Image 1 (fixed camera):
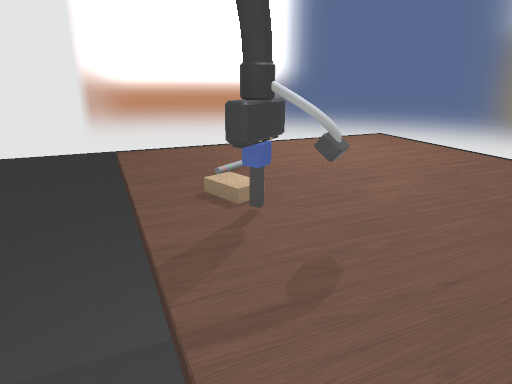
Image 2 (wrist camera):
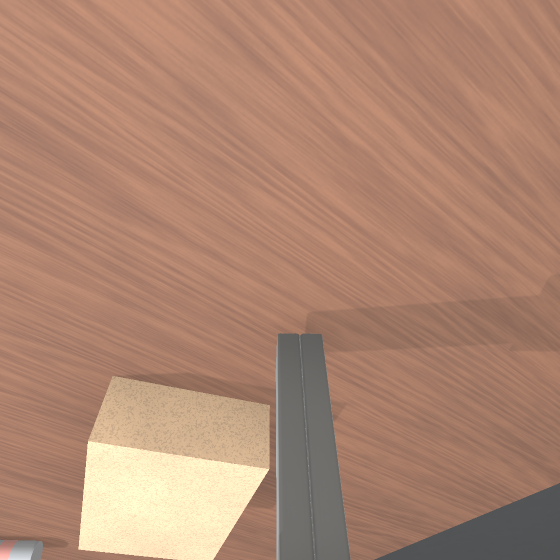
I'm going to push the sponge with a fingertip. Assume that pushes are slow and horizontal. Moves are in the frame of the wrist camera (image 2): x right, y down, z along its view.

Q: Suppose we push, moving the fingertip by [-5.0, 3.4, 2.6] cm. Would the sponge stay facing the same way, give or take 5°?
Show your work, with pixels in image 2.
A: The push goes from [298, 350] to [170, 424].
In image 2, it goes mostly left.
The center of mass is at [168, 481]. Projected to the push's height, it's at [170, 468].
The push's line passes above the center of mass.
Pushing left, above the center of mass, turns it counterclockwise.
Answer: No.
